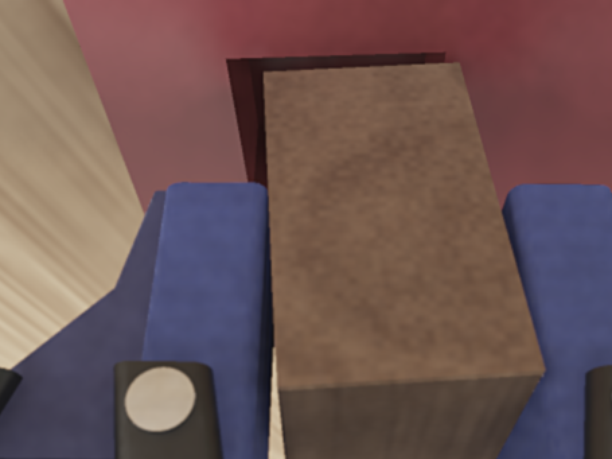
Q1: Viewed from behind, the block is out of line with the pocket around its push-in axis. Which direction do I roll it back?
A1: Counterclockwise

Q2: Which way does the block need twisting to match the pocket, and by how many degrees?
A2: Counterclockwise, 2°

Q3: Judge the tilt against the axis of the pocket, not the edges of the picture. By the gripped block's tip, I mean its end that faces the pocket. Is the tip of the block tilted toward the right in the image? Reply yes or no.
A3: no

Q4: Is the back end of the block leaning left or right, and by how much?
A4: Right, 5°

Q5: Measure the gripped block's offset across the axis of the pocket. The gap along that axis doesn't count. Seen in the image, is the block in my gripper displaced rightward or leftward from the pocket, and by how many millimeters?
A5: Rightward, 2.2 mm

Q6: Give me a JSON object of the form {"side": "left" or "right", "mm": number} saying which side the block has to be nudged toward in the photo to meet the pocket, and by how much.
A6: {"side": "left", "mm": 2.2}

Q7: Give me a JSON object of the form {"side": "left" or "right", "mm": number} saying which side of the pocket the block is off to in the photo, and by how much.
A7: {"side": "right", "mm": 2.2}

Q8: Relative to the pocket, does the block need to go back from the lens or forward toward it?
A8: Back from the lens, 1.5 mm.

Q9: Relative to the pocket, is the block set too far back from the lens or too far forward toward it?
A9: Too far forward toward the lens, 1.5 mm.

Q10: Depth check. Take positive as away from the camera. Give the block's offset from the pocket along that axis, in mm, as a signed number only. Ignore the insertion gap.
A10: -1.5
